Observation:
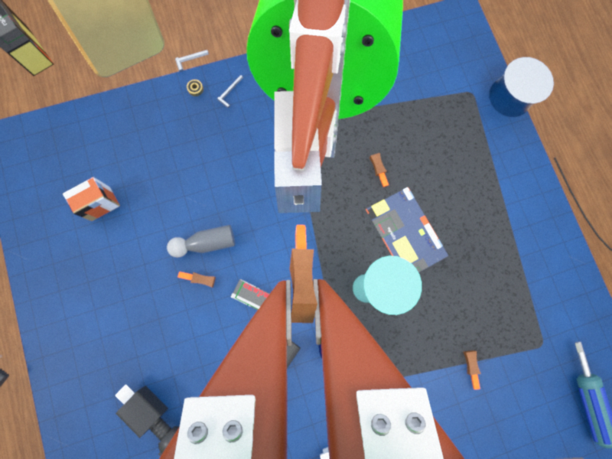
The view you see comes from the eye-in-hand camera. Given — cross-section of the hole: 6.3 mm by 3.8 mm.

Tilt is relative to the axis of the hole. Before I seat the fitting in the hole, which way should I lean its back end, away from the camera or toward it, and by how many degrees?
Away from the camera, by 17.6 degrees.
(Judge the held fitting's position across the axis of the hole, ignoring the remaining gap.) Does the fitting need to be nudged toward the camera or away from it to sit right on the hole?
Toward it
